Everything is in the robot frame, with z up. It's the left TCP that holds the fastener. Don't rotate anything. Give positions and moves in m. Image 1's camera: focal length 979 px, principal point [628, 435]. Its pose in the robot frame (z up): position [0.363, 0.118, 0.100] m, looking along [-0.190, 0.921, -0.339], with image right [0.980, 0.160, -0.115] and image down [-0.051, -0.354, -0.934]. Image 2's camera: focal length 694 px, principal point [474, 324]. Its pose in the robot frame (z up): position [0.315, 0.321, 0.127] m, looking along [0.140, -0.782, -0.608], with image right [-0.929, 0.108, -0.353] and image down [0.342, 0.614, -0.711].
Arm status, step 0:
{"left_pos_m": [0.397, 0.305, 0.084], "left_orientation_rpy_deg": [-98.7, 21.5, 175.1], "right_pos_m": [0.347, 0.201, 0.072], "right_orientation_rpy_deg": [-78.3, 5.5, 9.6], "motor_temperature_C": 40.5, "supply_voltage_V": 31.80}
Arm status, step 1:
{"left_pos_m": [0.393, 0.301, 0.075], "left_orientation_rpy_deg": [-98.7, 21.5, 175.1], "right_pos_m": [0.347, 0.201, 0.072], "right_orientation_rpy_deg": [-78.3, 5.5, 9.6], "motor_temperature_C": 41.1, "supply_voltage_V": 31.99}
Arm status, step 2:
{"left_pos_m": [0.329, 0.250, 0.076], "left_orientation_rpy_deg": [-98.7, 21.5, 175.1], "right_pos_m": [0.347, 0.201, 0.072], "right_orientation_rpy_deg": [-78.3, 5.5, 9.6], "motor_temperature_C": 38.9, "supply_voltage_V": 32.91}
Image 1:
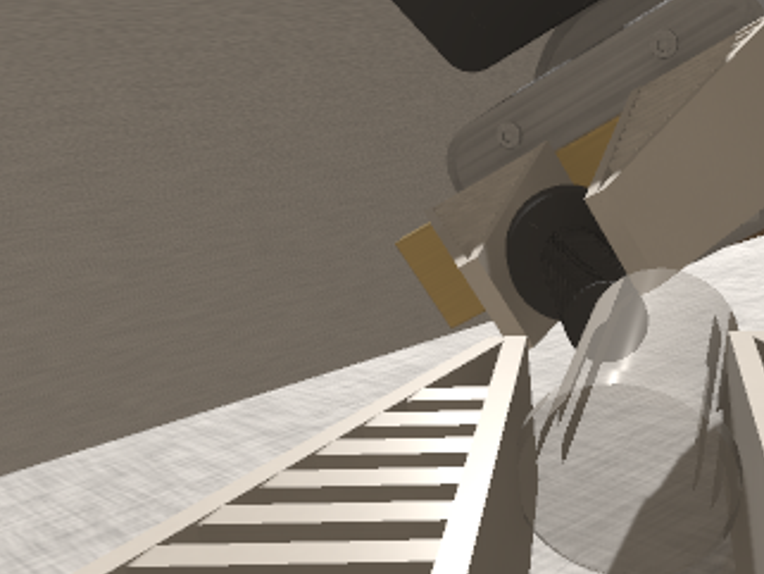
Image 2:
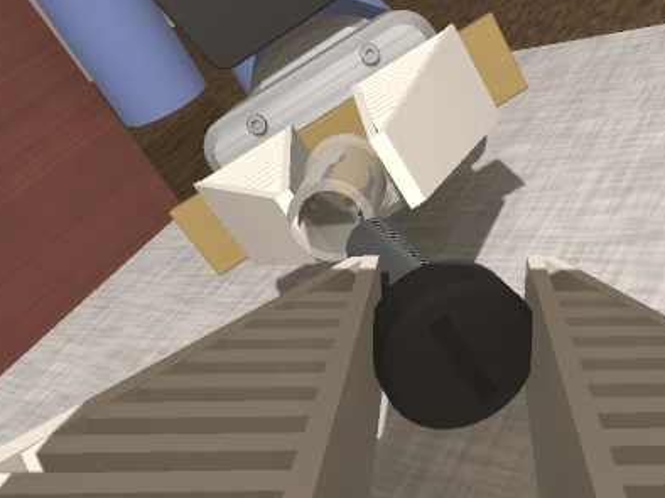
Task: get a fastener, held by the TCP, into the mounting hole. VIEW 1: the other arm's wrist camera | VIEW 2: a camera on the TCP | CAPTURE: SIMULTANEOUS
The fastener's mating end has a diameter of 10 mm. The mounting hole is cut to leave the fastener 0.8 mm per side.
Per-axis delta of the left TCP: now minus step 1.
[-0.064, -0.051, 0.001]
